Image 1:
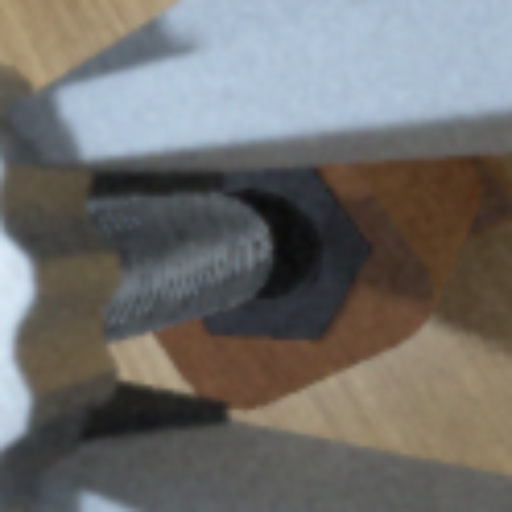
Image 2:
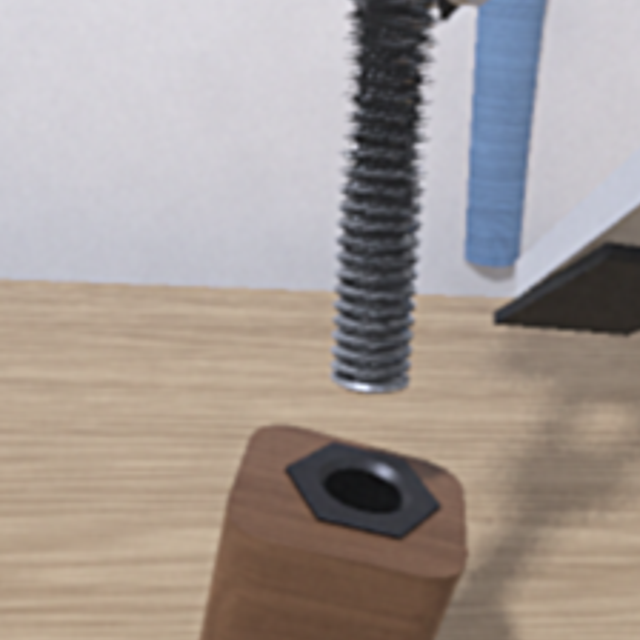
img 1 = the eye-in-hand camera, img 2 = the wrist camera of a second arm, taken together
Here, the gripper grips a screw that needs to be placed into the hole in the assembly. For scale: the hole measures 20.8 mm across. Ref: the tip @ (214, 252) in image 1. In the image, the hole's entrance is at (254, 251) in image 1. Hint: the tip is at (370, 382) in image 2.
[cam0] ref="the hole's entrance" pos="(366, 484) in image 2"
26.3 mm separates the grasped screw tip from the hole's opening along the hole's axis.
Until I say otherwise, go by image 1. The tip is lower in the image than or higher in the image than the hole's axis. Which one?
Higher
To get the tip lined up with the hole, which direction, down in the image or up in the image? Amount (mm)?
Down, 7.7 mm
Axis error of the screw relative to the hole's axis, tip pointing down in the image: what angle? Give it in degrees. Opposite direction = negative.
15
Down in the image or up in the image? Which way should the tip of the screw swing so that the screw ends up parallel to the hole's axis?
Up
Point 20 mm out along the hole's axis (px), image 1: (222, 283)
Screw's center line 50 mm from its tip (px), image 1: (107, 265)
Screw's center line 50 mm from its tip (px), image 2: (383, 163)
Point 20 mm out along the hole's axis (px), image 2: (386, 420)
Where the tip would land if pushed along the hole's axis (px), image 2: (344, 469)
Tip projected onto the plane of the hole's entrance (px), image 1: (257, 213)
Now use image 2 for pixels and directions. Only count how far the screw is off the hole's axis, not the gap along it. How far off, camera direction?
4.4 mm too far from the camera.
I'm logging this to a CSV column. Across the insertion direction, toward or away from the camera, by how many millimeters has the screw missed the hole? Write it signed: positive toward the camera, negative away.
-4.4
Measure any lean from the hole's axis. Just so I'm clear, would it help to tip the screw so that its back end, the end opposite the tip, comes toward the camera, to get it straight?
Yes
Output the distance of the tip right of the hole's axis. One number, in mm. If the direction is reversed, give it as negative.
-6.4
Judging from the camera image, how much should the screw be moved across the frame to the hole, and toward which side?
6.4 mm toward the right
